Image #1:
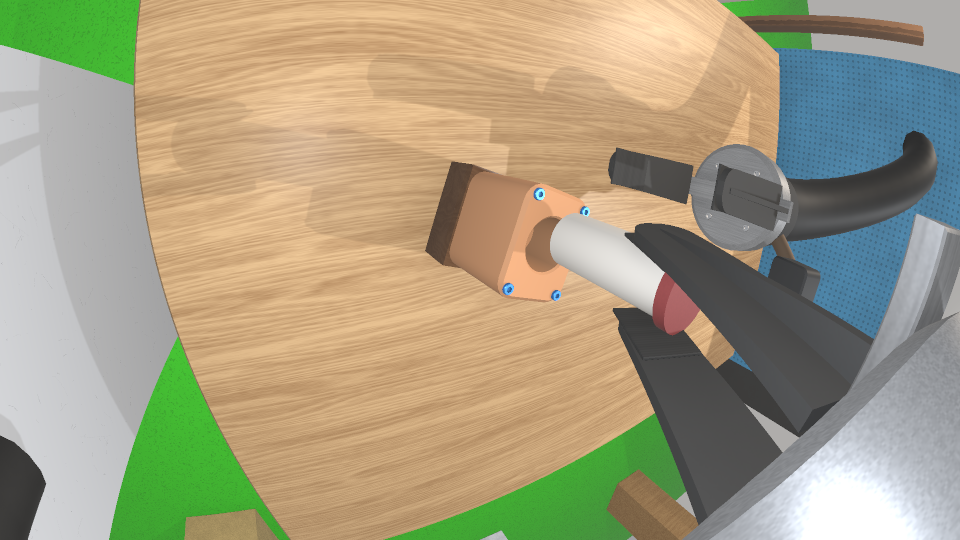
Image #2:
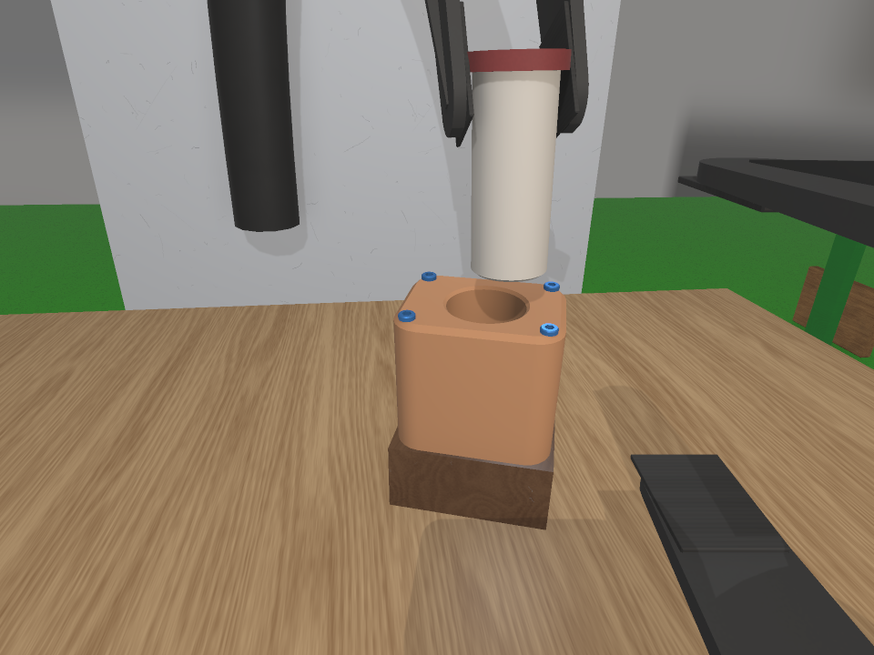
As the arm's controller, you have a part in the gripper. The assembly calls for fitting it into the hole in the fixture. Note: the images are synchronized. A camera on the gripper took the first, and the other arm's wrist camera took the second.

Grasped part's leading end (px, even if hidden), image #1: (569, 239)
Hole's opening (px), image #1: (549, 245)
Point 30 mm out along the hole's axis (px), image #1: (594, 265)
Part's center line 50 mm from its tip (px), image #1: (655, 279)
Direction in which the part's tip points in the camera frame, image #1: [-0.46, -0.35, 0.81]
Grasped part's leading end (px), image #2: (508, 270)
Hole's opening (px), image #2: (486, 303)
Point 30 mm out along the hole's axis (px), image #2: (490, 219)
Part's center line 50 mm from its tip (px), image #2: (514, 110)
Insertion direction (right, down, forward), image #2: [0.00, 0.88, 0.48]
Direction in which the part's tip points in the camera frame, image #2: [0.02, 0.91, 0.42]
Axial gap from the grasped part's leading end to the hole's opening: 12.5 mm
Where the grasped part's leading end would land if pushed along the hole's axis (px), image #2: (506, 303)
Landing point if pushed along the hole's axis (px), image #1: (552, 232)
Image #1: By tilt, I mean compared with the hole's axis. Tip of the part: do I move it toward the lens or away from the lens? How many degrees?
Toward the lens, 3°
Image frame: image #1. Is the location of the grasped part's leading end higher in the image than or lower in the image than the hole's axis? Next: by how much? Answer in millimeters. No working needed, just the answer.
Higher, 6.7 mm
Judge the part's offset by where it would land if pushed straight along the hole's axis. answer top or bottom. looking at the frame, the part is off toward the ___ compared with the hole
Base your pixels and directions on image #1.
top
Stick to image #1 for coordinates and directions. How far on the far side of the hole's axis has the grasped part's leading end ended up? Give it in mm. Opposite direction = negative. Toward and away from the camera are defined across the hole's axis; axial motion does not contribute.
-1.6
